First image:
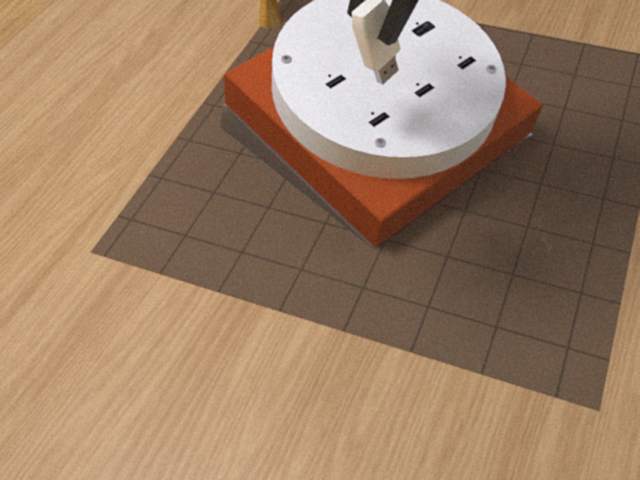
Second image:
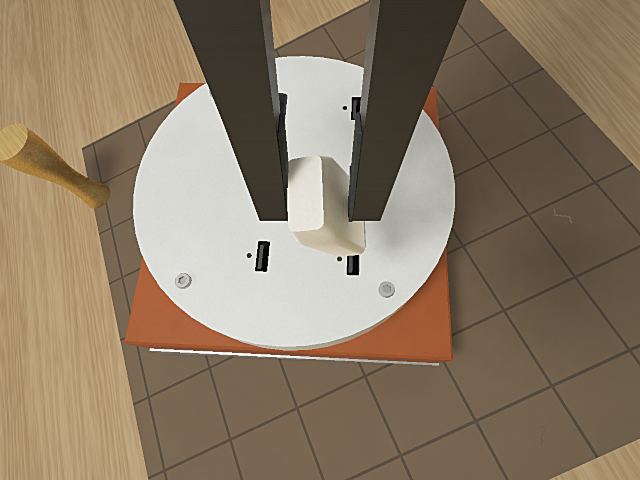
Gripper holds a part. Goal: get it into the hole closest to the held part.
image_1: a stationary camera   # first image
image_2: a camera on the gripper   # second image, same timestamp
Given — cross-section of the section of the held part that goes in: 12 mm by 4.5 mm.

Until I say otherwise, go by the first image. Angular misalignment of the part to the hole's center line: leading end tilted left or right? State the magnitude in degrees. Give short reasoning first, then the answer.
Leading end at [387, 76]
30 mm back along its center line: [374, 28]
If it were straight, that would be at [397, 30]
The difference has a component of 23.0 px left
At about 2.14 px/mm, that's 23.0 / 2.14 = 10.7 mm
Its tail end leans asin(10.7 / 30) = 21° that way, so its leading end points right
Final answer: 21° right
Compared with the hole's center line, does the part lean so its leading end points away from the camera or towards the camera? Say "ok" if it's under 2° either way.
ok
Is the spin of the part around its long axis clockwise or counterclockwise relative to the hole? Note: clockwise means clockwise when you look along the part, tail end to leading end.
counterclockwise
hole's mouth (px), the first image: [379, 119]
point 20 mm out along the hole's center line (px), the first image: [384, 93]
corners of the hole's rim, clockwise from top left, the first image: [367, 122], [384, 111], [390, 116], [374, 127]
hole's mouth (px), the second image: [353, 259]
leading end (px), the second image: [358, 228]
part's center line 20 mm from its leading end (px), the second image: [338, 215]
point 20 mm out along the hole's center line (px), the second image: [355, 242]
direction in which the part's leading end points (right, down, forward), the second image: [0.34, 0.14, 0.93]
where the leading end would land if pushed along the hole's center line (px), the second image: [353, 259]
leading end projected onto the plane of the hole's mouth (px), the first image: [379, 119]
